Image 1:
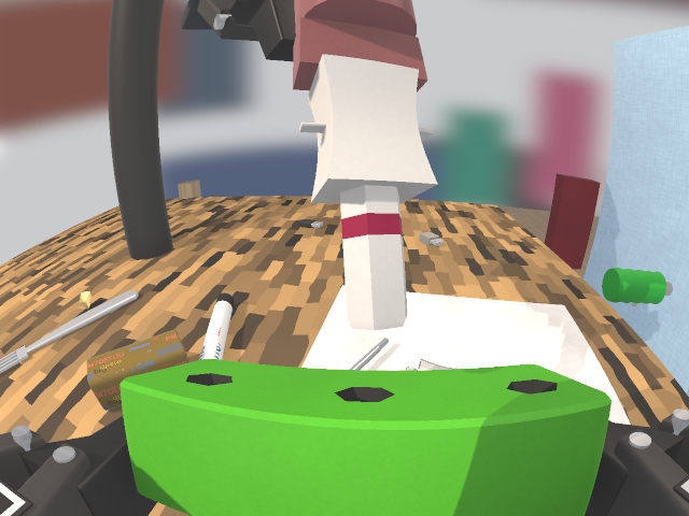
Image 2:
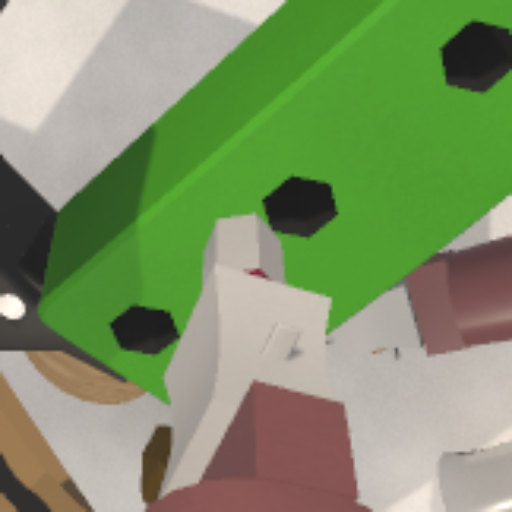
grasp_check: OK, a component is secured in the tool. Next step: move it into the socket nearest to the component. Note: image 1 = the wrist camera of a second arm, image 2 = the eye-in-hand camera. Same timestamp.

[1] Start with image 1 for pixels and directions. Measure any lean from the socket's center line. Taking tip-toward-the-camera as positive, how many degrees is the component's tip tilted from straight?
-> -5 degrees

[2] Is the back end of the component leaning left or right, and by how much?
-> Left, 3°

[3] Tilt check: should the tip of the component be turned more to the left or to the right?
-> left

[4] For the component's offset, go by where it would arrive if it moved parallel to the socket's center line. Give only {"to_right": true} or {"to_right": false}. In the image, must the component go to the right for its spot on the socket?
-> {"to_right": false}

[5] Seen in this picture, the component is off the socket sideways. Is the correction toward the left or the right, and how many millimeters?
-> Toward the left, 2 mm

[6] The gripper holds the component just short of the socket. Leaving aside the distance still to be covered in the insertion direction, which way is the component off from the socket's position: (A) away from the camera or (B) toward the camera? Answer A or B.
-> B
